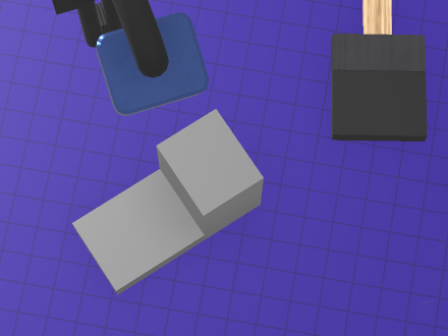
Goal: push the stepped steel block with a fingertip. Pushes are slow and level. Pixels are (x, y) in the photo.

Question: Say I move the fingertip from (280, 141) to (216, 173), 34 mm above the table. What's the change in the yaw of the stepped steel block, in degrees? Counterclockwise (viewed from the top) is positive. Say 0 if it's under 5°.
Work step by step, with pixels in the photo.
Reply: In the photo, it goes mostly left.
The center of mass is at (192, 189).
The push's line passes through the center of mass.
Pushing left, through the center of mass, slides it with almost no turn.
Answer: 0
